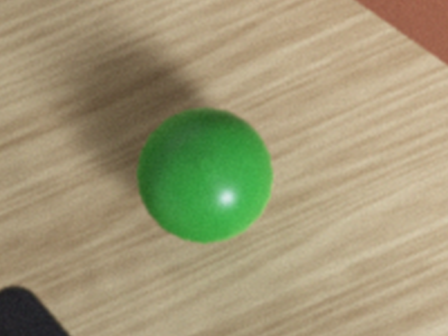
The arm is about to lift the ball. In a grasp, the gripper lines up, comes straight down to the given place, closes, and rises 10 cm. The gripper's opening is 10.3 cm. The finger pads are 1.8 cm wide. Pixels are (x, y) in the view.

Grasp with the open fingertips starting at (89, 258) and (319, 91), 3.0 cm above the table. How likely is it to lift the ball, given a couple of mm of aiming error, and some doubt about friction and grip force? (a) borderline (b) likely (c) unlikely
b
